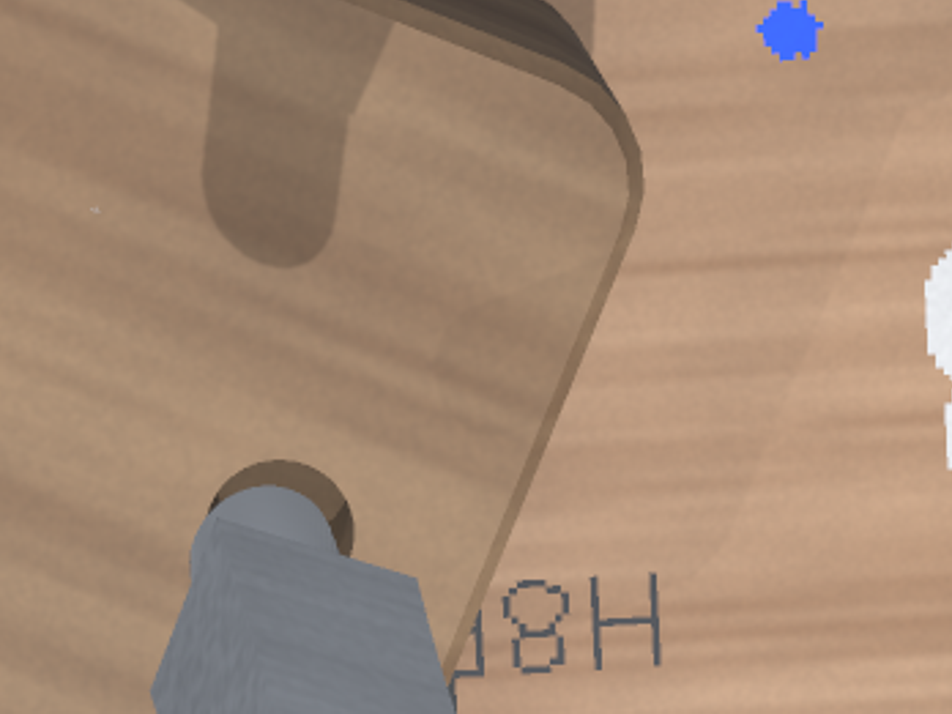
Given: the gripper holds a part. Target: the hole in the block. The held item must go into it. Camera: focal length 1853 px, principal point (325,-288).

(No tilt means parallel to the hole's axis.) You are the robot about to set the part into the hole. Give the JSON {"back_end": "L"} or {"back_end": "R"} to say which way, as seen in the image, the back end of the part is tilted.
{"back_end": "R"}
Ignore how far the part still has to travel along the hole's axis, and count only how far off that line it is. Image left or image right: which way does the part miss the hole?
Image left
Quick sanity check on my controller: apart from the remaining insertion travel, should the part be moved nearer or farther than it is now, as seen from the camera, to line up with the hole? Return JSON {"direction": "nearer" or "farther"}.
{"direction": "farther"}
